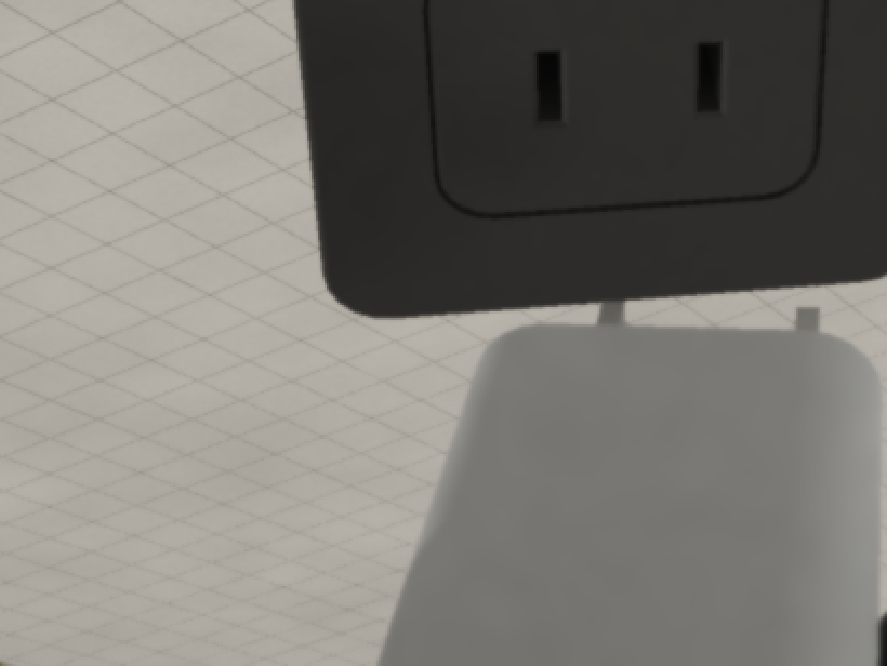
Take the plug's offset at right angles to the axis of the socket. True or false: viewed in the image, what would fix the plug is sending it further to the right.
False

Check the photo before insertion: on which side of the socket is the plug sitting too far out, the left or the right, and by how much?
The right, 3 mm

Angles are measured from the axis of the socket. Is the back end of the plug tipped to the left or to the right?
left

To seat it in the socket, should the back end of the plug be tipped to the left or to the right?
right

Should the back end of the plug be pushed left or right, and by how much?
Right, 12°

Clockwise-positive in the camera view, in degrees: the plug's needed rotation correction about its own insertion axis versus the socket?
3°

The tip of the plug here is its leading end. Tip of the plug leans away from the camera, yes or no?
Yes

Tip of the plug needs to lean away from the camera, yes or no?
No
